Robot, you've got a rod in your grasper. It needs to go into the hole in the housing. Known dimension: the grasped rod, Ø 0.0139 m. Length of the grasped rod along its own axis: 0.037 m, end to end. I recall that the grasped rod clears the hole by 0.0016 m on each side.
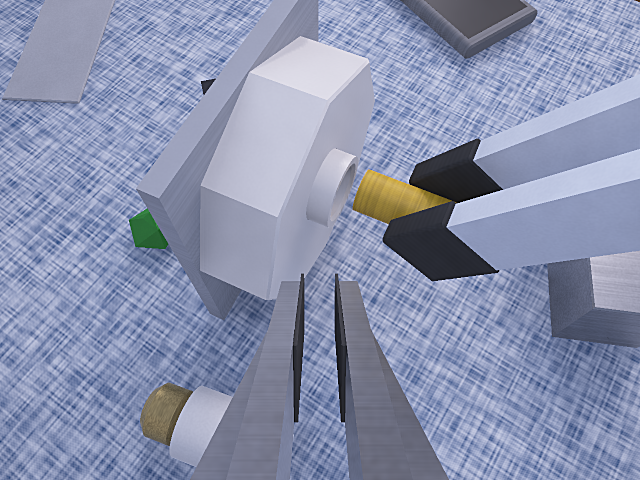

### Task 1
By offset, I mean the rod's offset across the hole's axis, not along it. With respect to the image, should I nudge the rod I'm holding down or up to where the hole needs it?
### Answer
down
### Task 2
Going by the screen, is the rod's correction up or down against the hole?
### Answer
The correction is down on the screen.
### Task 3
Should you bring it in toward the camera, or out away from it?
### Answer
In toward the camera
